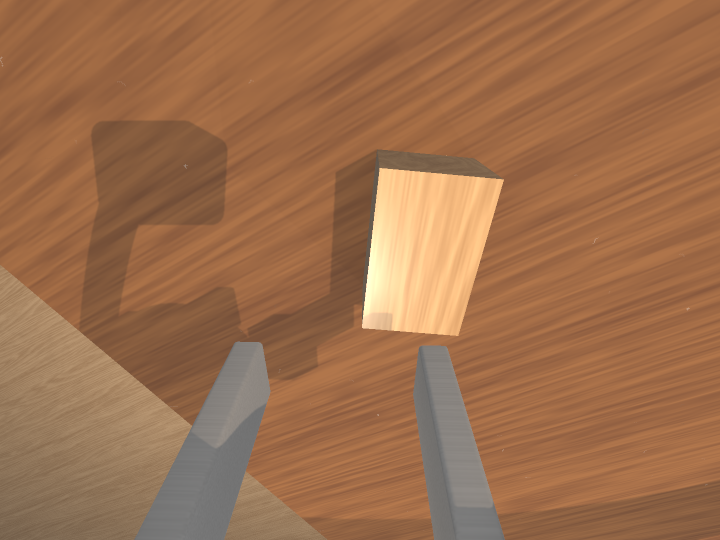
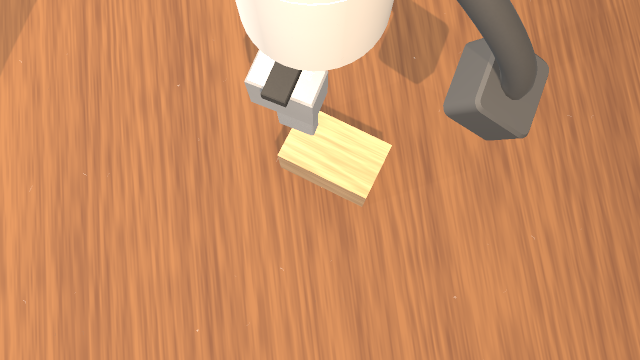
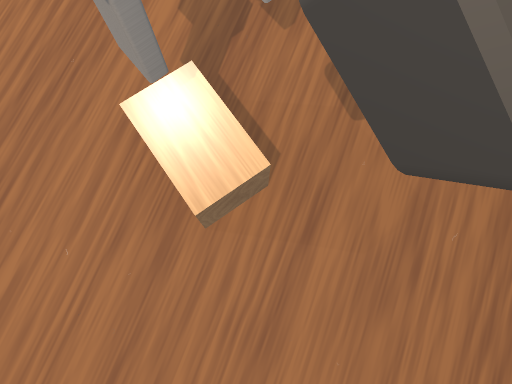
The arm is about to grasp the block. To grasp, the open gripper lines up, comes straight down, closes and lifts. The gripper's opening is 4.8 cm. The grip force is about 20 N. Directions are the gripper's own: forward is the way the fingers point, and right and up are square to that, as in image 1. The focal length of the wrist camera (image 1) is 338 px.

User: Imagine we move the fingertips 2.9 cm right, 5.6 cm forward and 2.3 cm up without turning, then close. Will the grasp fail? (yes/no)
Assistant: no
